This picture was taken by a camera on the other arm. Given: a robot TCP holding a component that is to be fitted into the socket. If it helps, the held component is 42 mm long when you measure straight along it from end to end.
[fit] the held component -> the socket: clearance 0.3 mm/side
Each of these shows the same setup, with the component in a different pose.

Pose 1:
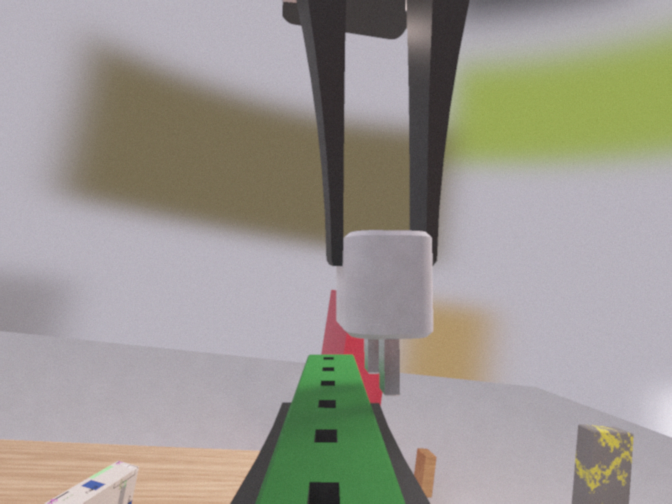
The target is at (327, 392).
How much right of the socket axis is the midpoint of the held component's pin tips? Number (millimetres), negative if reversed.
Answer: 15.4
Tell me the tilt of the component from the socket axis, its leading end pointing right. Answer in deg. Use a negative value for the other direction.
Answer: 0
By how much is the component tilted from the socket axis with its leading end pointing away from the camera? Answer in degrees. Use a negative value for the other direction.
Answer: 2
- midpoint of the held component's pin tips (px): (379, 381)

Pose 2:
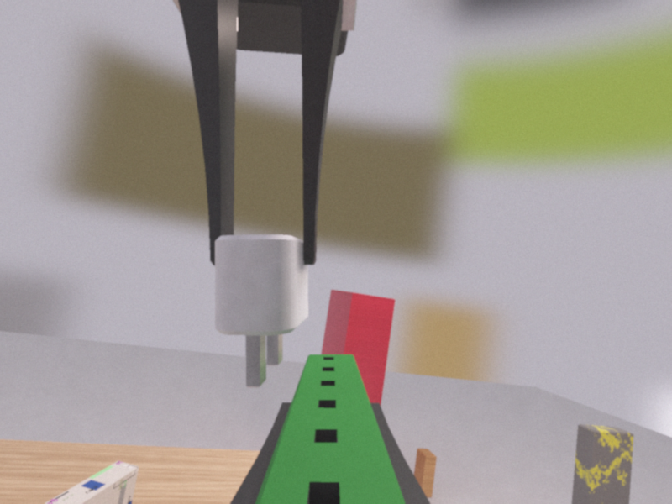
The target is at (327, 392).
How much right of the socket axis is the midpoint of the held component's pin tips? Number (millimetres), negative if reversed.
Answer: -18.6
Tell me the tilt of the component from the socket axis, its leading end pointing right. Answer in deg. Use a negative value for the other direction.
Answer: 1
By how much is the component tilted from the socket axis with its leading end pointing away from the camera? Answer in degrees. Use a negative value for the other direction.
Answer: 4
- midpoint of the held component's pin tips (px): (266, 373)

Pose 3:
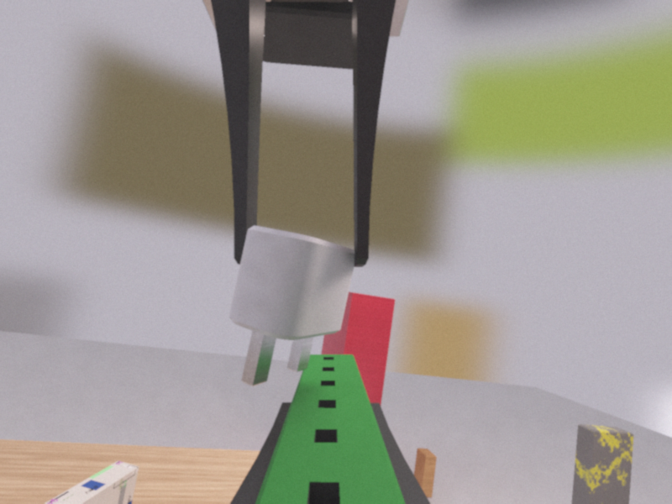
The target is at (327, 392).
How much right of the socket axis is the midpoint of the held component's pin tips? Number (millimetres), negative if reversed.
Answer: -15.0
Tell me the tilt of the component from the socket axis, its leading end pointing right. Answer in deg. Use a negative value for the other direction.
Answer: -12
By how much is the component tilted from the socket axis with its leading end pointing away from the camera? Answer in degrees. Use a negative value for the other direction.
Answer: 6
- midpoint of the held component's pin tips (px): (277, 375)

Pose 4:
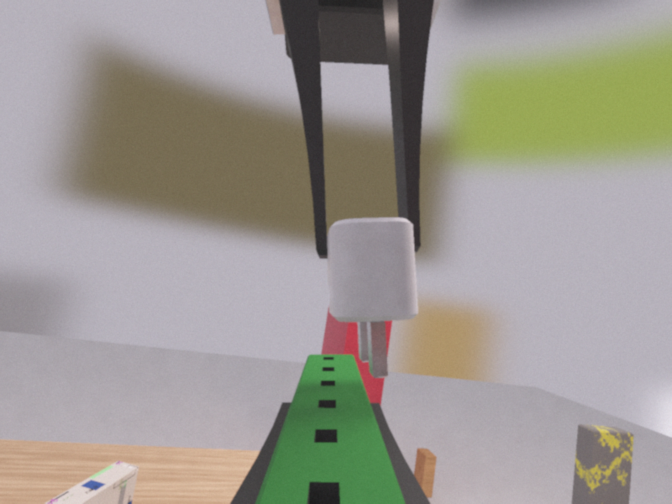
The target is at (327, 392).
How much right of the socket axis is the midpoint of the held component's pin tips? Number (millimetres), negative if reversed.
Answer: 13.2
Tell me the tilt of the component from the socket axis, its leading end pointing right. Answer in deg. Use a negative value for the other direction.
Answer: 2
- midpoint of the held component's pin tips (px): (371, 367)

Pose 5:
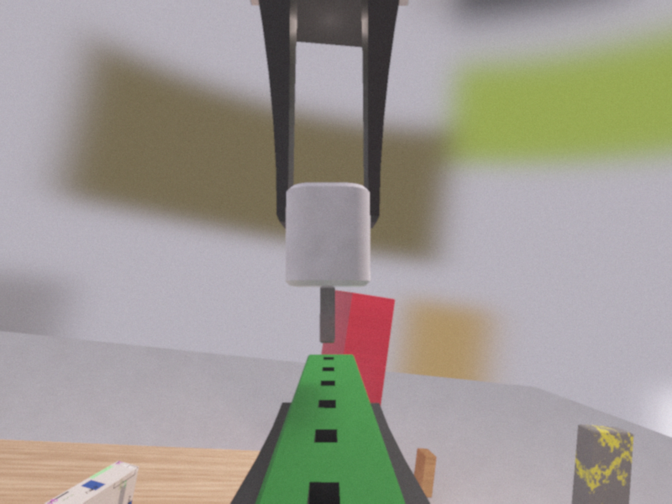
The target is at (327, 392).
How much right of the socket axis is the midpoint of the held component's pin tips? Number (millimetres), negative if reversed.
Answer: 0.0
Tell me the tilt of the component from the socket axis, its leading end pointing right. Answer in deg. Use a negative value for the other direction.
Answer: 0
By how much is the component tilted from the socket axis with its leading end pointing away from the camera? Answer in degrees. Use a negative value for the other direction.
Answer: 0
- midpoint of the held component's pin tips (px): (327, 336)

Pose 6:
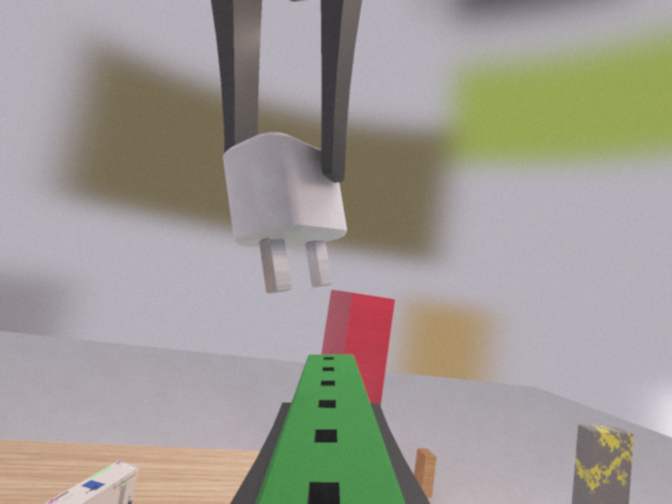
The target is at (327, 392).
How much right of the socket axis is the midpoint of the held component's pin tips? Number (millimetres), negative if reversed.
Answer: -7.7
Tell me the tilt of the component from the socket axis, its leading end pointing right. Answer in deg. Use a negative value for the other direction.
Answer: 9
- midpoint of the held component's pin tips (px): (302, 289)

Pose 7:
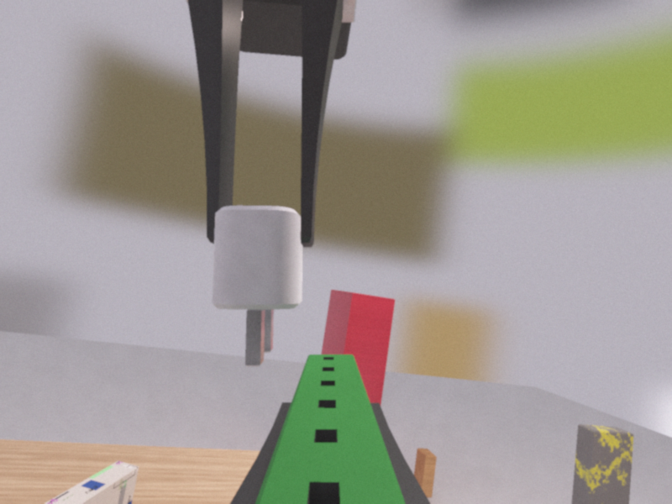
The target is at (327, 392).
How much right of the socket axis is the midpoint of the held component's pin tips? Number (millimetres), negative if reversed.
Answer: -19.9
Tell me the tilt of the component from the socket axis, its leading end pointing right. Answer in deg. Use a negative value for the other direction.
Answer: 0
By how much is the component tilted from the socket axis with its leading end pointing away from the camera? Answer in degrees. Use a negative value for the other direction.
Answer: 0
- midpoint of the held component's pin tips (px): (260, 357)

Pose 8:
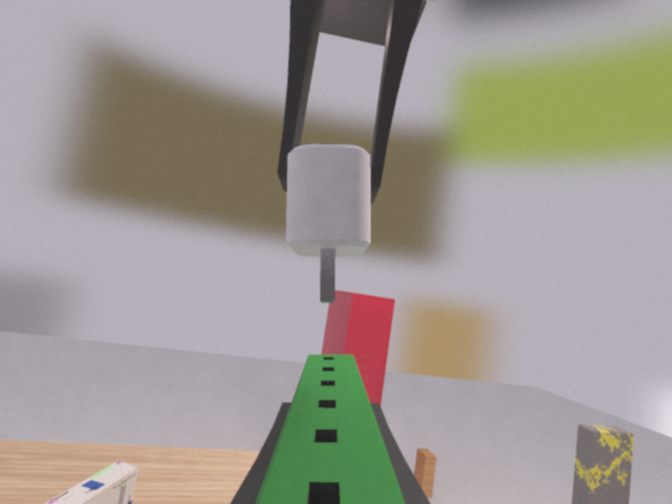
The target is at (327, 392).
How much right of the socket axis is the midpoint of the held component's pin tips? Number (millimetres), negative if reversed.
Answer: 0.0
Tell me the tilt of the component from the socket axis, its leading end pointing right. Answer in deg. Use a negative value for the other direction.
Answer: 0
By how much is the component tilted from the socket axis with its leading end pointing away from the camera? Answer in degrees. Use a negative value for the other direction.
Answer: 0
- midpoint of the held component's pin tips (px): (327, 301)
